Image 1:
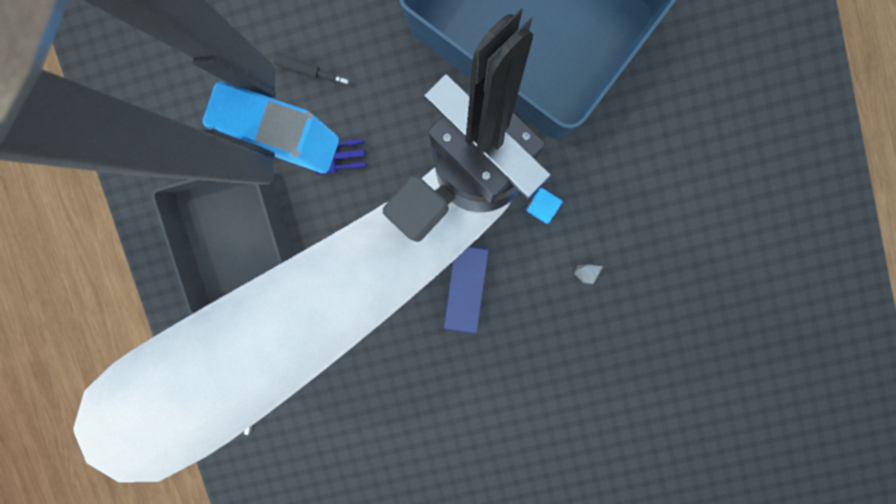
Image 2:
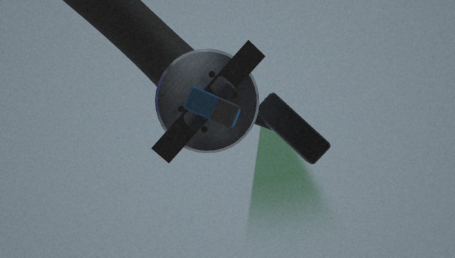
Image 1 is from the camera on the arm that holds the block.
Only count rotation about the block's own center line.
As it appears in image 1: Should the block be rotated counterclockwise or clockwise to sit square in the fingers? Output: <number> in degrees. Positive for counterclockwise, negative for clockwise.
+19
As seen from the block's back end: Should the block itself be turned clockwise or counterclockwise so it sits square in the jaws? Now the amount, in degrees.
counterclockwise, 19°
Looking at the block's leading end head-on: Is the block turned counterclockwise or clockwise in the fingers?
counterclockwise
